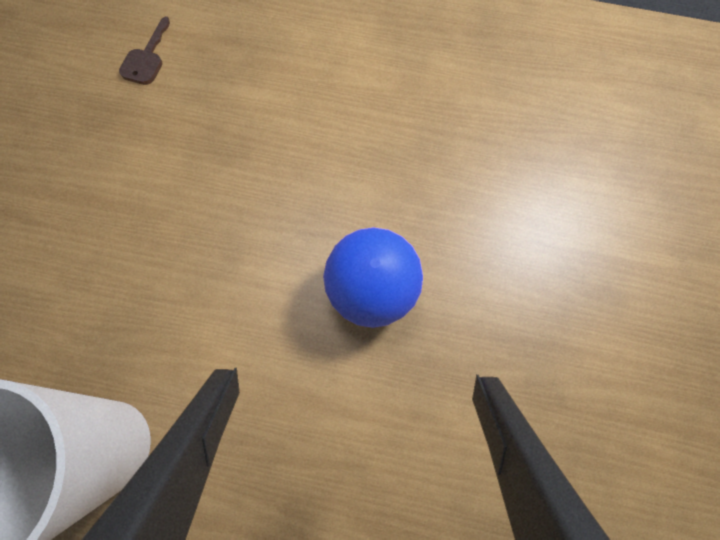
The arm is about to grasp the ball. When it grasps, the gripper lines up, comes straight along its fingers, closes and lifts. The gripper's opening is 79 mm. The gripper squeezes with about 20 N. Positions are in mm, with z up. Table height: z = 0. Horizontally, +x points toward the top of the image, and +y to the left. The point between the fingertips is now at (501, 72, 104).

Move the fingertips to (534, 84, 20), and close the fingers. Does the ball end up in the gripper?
No.
